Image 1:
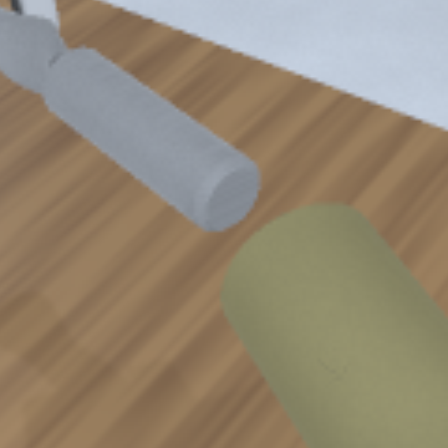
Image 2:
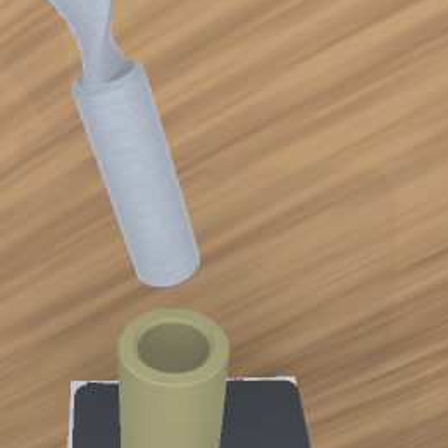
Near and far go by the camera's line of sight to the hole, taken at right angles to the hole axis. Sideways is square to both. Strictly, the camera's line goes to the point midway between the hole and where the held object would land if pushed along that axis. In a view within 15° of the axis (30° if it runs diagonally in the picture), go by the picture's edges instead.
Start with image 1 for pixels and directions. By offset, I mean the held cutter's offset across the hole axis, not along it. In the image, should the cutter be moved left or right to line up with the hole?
Right
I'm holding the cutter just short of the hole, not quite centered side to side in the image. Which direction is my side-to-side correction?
Rightward.
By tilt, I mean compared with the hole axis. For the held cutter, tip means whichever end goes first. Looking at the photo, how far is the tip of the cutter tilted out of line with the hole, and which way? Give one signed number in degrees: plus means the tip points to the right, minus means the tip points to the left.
14°
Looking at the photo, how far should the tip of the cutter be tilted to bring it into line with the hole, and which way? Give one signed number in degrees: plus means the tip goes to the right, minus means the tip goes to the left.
-14°
